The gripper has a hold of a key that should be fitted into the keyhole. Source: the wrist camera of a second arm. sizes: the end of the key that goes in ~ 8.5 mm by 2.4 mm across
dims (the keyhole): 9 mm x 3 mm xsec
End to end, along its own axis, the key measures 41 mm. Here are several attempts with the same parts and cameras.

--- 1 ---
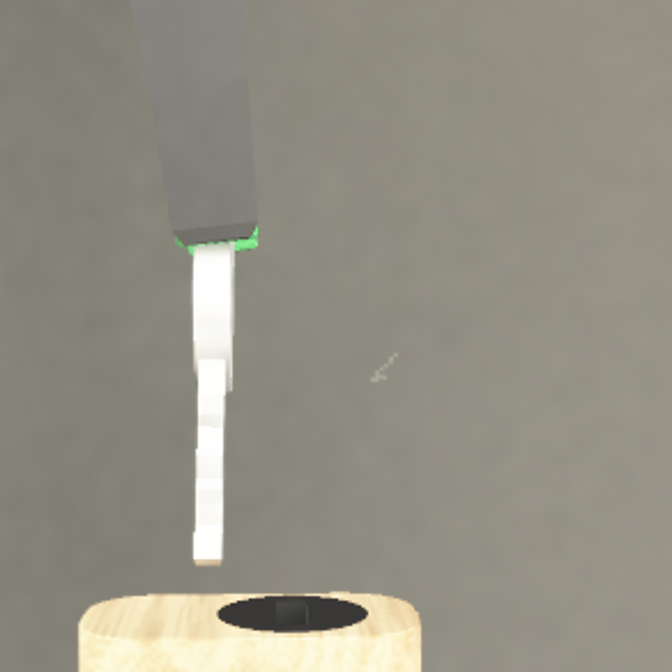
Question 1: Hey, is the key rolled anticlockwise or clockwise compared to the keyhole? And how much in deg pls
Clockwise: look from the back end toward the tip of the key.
0°
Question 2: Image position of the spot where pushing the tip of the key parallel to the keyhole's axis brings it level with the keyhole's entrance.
(208, 620)

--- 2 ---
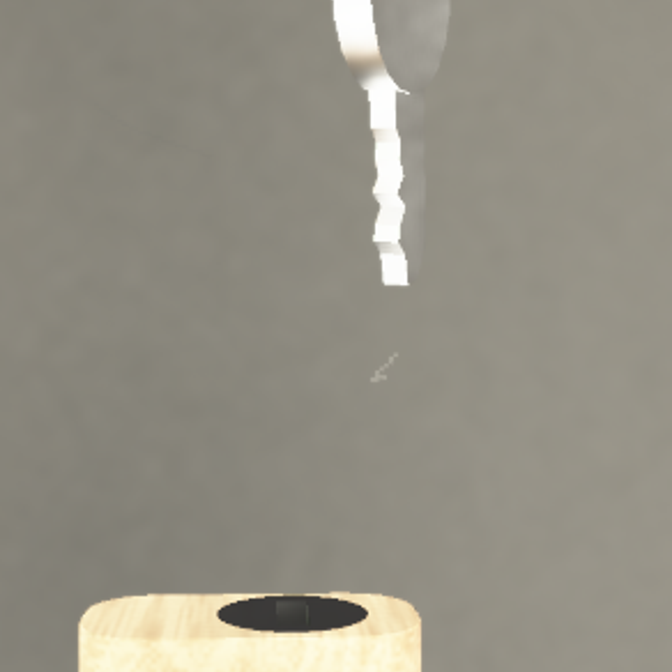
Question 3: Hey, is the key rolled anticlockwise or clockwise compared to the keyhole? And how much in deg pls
clockwise, 26°
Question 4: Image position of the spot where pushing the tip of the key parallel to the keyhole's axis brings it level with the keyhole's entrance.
(402, 611)

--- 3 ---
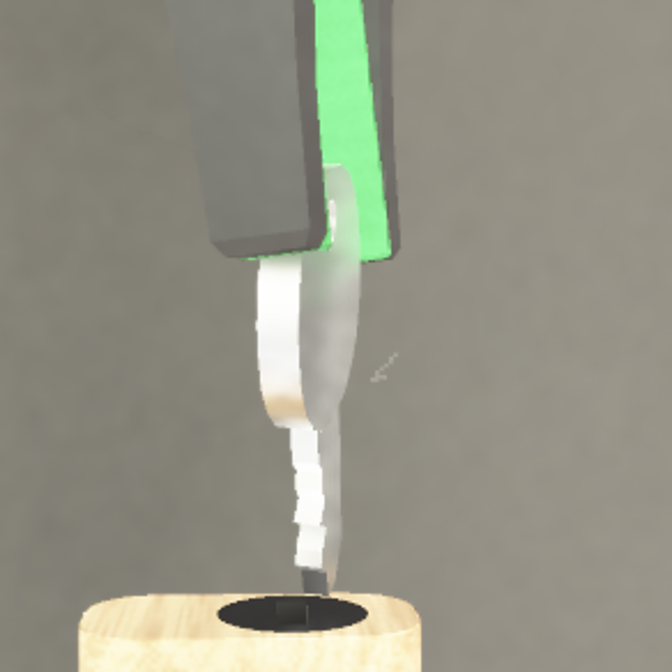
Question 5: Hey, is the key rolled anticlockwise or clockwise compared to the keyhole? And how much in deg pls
clockwise, 17°
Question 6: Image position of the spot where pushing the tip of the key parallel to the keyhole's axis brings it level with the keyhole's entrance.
(319, 612)

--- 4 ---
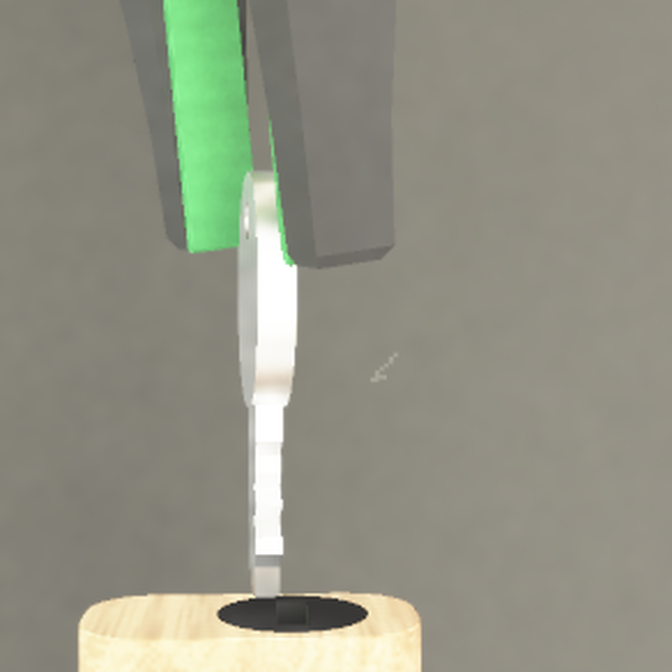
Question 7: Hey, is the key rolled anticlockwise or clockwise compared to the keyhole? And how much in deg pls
anticlockwise, 5°
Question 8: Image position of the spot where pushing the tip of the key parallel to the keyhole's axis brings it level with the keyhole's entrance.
(265, 607)

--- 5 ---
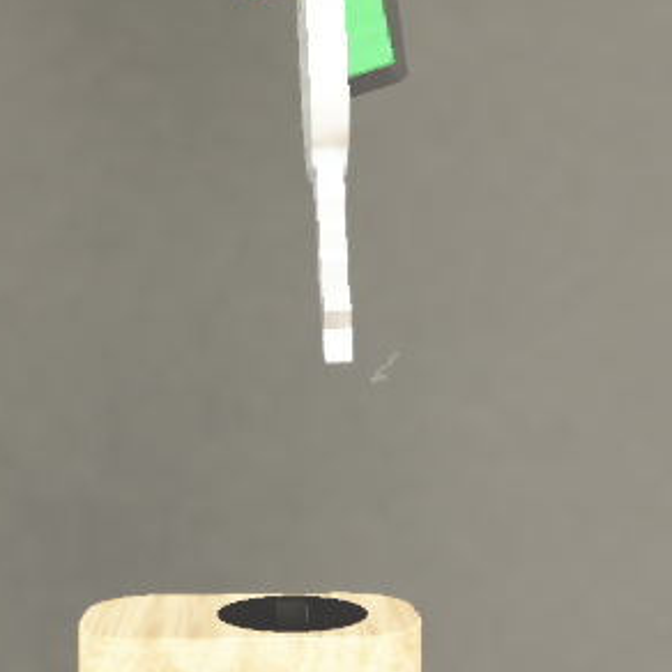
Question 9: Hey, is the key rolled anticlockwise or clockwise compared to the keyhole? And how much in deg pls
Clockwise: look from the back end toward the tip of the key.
clockwise, 1°
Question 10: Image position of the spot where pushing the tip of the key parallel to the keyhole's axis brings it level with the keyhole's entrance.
(339, 612)

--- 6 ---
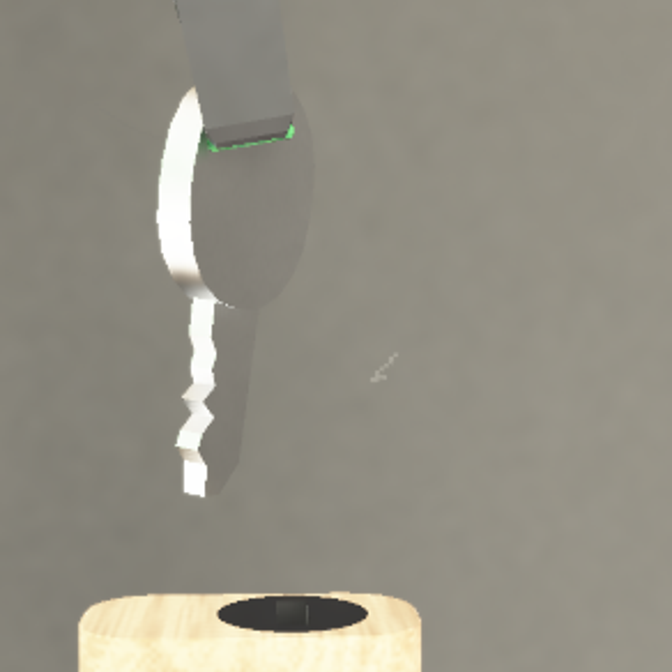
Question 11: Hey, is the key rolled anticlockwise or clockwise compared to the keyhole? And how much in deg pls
clockwise, 31°
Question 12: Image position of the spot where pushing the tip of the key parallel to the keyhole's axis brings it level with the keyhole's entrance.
(201, 609)

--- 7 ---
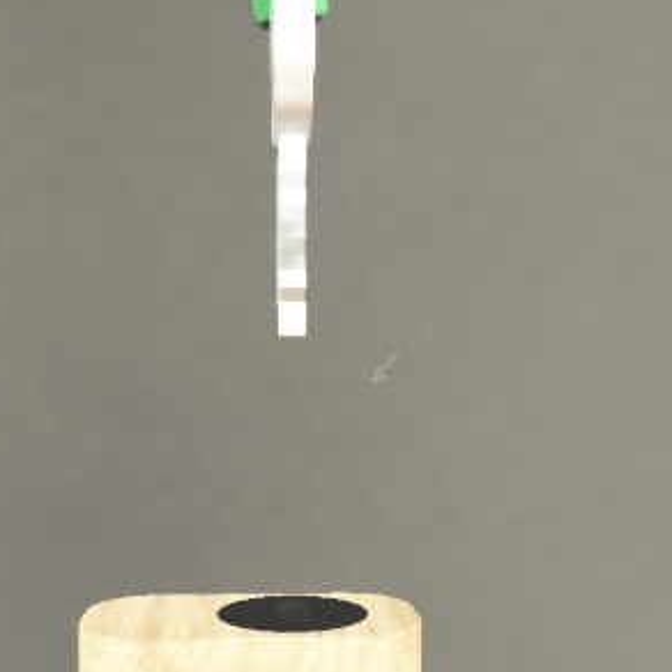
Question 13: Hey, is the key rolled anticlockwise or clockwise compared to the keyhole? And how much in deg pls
0°
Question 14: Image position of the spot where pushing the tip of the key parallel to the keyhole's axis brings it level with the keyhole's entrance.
(292, 613)
